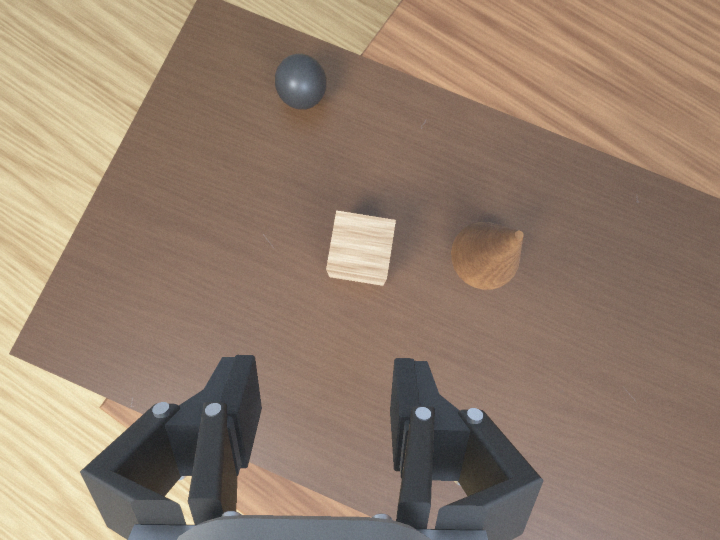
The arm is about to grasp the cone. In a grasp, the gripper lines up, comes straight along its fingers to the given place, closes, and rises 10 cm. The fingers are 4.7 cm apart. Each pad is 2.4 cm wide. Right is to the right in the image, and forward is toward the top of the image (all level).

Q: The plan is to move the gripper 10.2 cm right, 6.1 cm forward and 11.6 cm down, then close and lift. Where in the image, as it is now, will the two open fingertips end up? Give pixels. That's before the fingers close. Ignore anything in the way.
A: (463, 263) and (538, 264)

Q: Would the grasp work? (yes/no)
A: yes

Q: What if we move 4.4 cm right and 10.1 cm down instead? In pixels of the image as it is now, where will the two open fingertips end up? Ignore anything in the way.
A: (373, 364) and (454, 366)

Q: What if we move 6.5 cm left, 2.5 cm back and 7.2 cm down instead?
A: (157, 419) and (251, 421)
